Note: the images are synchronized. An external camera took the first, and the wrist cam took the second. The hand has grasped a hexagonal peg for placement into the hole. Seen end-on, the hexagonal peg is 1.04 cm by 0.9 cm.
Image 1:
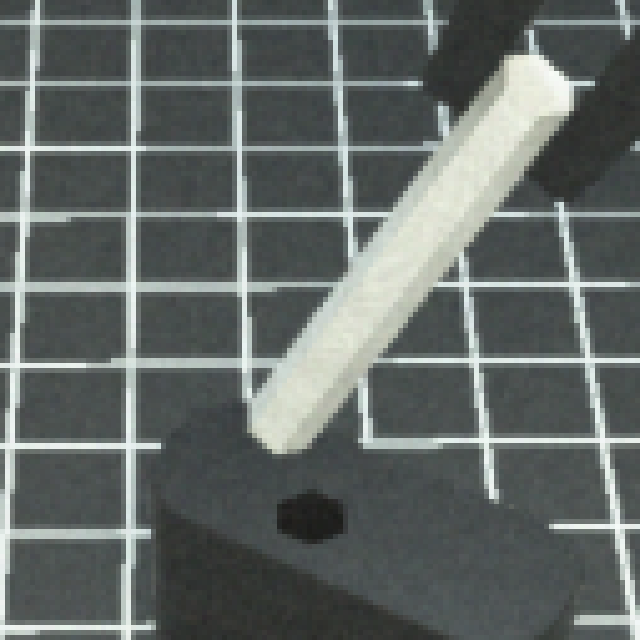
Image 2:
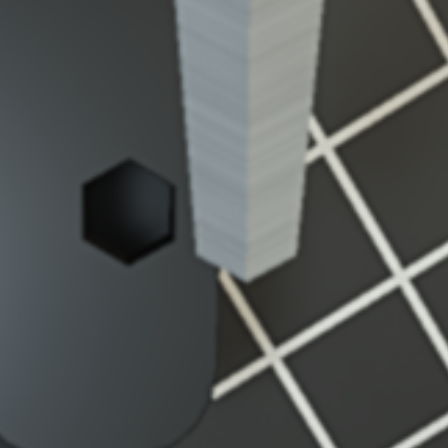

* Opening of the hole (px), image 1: (311,517)
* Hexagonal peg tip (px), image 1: (278,425)
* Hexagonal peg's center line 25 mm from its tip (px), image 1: (354,325)
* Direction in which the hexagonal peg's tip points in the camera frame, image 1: [-0.43, 0.52, 0.74]
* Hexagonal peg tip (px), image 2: (246,228)
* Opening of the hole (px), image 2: (128,212)
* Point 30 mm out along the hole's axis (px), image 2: (130,222)
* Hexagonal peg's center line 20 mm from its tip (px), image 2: (247,129)
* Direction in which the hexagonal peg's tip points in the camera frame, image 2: [0.00, 0.26, 0.97]
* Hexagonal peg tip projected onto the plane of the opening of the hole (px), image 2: (223,217)
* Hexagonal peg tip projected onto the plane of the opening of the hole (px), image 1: (275,559)
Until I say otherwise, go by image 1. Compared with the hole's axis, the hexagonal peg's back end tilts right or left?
Right
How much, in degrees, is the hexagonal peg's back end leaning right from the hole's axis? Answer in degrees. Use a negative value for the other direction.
24
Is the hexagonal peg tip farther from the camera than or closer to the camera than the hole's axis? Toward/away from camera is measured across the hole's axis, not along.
Closer
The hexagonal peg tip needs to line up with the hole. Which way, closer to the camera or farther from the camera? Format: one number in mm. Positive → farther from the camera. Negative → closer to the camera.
9.1
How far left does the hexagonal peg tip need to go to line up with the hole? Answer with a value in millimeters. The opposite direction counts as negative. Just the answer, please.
-5.4
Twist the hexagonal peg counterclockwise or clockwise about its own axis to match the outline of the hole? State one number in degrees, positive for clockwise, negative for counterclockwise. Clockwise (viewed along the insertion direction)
0
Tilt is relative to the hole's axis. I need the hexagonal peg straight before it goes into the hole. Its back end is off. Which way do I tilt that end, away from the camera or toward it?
Away from the camera.
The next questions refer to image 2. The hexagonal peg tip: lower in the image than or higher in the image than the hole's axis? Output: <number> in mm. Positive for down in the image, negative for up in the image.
0.6
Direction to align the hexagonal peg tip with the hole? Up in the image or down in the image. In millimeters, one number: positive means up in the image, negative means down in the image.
0.6
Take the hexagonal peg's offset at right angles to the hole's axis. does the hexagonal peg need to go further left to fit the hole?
yes
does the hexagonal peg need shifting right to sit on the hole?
no
